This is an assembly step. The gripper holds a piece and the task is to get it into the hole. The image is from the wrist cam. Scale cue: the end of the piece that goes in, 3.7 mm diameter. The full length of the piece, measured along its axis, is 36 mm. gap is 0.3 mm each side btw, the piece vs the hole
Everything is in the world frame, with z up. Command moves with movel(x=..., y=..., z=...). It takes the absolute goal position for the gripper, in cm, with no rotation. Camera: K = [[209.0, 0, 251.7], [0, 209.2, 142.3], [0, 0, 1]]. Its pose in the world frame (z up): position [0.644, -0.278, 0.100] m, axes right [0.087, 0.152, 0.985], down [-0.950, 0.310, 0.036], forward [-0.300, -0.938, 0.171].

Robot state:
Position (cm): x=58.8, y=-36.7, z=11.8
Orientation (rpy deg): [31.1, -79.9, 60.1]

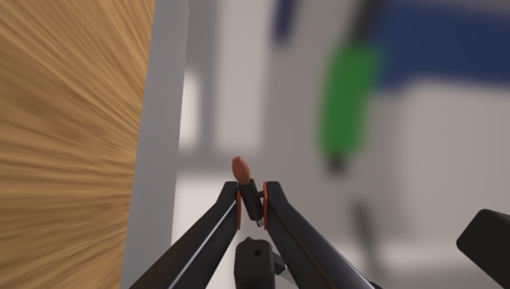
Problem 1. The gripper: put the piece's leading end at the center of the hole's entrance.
movel(x=56.5, y=-37.2, z=12.0)

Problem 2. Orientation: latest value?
[31.1, -79.9, 60.1]
